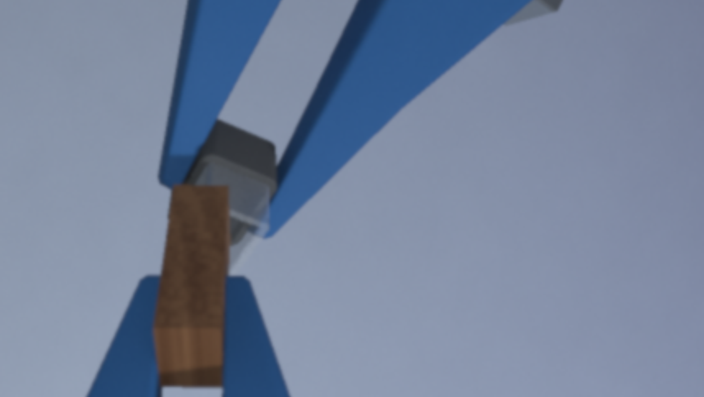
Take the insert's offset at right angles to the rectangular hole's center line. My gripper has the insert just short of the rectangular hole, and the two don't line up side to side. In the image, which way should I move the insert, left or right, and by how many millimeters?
Right, 3 mm
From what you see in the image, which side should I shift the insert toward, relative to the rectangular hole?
The right
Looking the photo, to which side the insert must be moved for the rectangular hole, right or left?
Right
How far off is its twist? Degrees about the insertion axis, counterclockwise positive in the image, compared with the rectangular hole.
+28
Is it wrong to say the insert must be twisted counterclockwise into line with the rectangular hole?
Yes
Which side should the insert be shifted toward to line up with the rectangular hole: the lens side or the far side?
the far side
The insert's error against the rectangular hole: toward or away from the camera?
Toward
